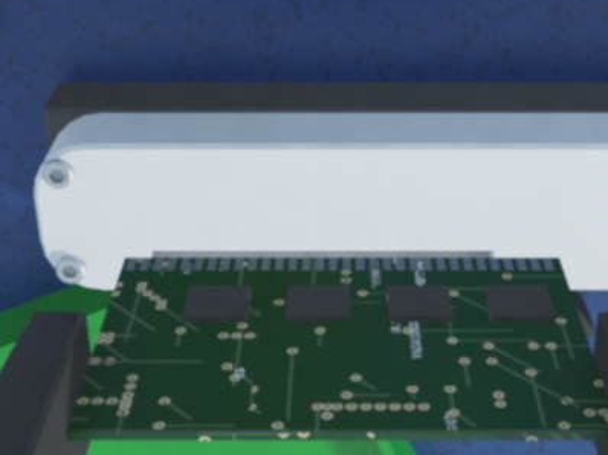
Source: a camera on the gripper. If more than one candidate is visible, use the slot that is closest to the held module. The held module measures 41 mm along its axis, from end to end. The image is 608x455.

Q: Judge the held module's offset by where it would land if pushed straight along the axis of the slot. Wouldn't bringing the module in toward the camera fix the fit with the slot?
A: No
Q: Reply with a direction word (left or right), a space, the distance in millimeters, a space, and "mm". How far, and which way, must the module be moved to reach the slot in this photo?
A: left 3.5 mm
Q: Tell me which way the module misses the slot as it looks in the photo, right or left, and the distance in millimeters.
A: Right, 3.5 millimeters
